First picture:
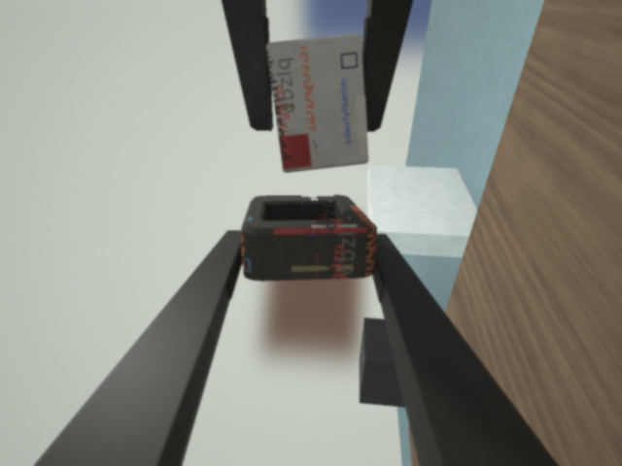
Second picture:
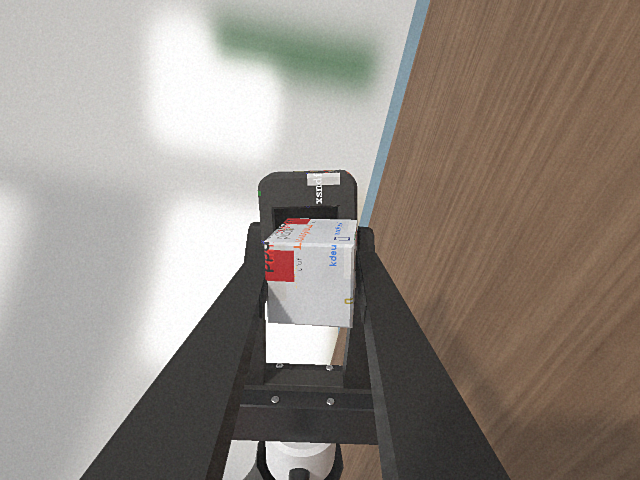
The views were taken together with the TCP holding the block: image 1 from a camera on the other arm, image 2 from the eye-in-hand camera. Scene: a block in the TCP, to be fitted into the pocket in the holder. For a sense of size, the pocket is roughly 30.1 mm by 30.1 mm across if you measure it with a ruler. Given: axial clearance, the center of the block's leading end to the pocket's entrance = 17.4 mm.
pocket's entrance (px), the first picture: (303, 209)
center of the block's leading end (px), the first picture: (322, 164)
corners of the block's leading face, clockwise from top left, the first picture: (286, 164), (352, 157), (365, 163), (285, 173)
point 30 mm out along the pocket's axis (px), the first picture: (303, 129)
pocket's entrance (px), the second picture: (307, 239)
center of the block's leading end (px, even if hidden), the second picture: (322, 251)
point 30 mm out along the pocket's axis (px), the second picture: (304, 259)
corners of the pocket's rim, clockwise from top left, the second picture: (273, 209), (338, 207), (339, 268), (277, 270)
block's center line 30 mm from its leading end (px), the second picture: (312, 276)
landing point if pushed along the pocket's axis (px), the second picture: (322, 240)
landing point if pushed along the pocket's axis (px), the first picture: (321, 209)
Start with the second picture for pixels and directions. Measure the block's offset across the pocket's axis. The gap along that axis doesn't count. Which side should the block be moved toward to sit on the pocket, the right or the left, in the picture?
left
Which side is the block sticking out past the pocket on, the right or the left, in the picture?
right
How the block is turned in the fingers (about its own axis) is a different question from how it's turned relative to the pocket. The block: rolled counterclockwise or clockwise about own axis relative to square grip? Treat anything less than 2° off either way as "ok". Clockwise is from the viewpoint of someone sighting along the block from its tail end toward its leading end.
counterclockwise
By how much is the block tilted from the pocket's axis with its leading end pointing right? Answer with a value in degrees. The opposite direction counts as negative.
7
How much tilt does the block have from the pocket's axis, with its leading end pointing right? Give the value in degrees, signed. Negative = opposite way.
7
